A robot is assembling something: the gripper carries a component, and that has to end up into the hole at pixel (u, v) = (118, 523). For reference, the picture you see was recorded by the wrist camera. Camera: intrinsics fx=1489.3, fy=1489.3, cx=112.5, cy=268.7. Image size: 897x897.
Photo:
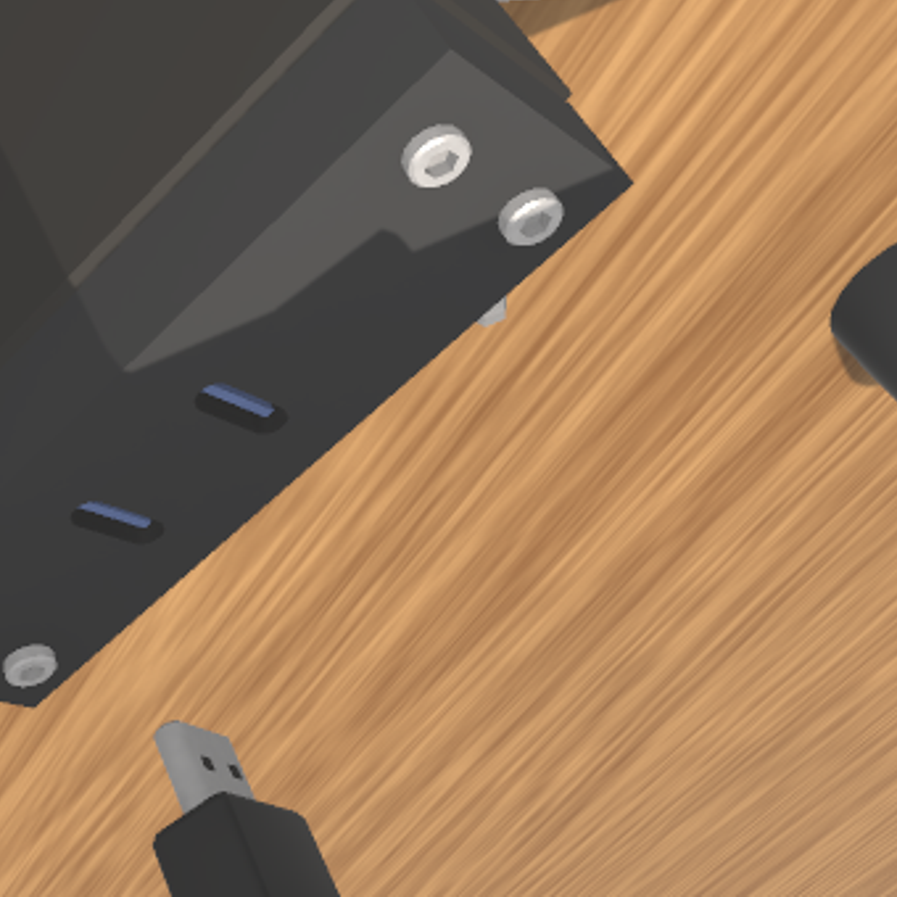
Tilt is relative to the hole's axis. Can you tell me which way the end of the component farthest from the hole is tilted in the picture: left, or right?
Right
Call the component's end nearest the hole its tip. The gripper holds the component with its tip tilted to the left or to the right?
The tip is tilted to the left.
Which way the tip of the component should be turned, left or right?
It should be turned to the right.
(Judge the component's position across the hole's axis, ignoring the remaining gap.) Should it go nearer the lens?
Yes
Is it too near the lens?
No
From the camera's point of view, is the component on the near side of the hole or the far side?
The far side.
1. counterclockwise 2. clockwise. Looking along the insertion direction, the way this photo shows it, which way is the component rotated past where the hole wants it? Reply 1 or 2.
2
